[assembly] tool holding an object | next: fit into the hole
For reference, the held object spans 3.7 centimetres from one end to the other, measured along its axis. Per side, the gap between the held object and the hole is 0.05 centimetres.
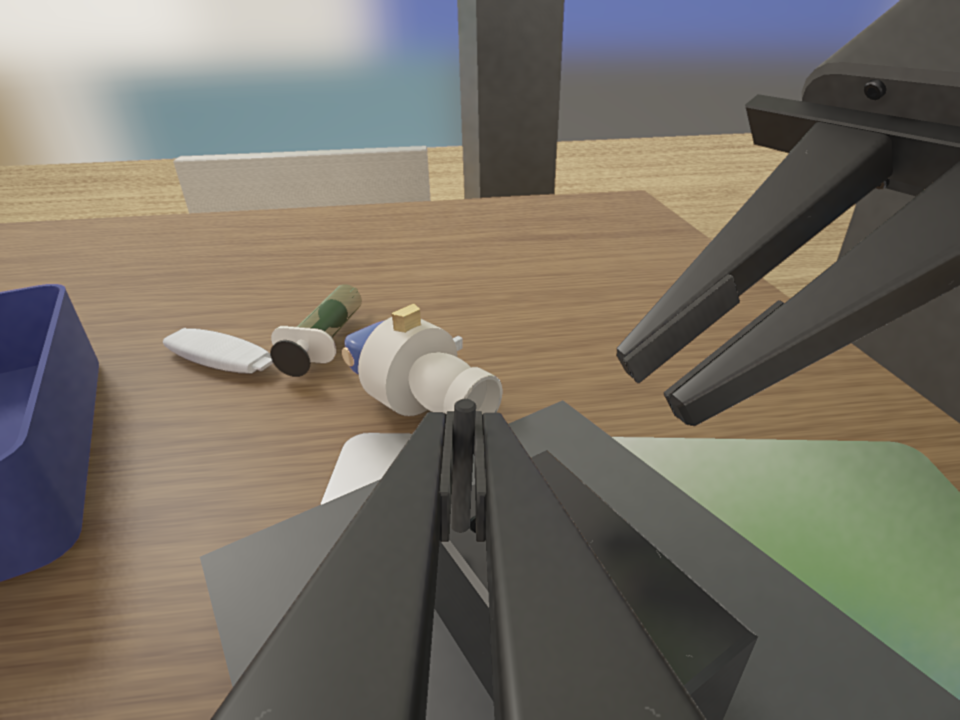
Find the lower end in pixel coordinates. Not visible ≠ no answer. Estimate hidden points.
[460, 526]
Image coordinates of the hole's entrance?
[481, 524]
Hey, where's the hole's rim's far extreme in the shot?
[480, 515]
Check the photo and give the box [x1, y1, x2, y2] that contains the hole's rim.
[470, 515, 492, 532]
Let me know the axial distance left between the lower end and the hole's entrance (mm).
6.7 mm
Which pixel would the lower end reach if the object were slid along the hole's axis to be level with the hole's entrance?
[461, 545]
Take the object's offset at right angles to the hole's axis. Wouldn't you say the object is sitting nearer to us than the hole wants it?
Yes
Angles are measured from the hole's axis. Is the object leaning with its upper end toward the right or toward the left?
Its upper end is leaning toward the right.
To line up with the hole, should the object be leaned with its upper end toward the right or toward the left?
Its upper end should be leaned toward the left.
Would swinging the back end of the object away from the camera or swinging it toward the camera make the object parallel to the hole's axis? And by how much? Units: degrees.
Away, 0.6 degrees
